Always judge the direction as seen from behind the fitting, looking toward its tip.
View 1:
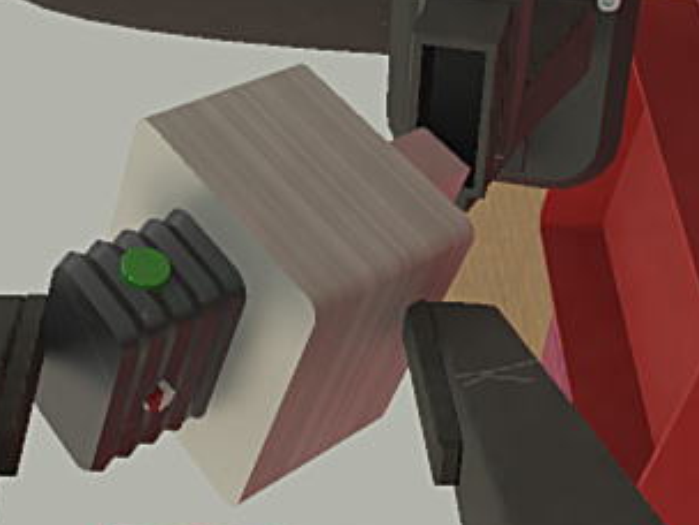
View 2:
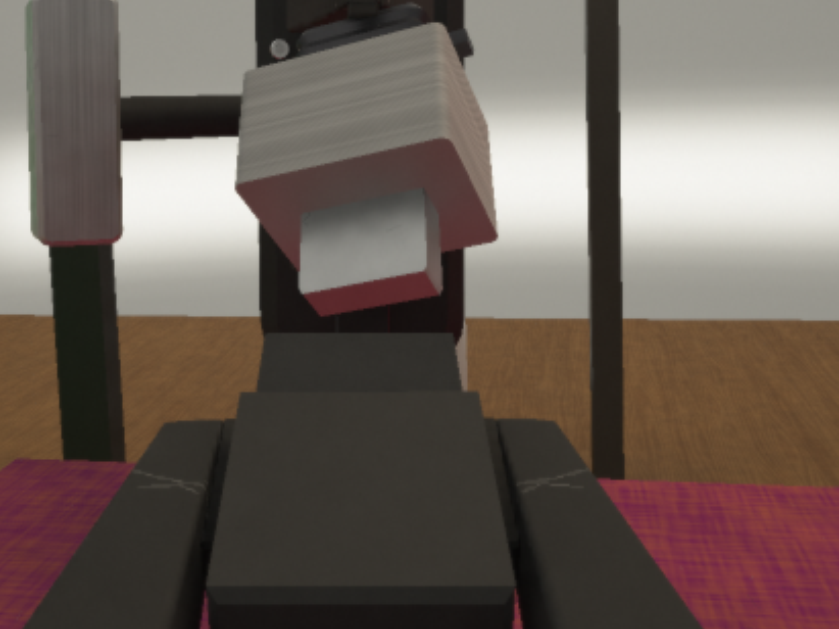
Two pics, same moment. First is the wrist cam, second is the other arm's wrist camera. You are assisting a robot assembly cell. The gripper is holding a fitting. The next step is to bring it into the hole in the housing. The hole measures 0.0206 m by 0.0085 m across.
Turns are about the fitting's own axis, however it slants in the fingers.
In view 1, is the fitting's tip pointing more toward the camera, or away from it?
Away

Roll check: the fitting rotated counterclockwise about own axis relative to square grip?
No

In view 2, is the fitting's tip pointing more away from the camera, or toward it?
Toward
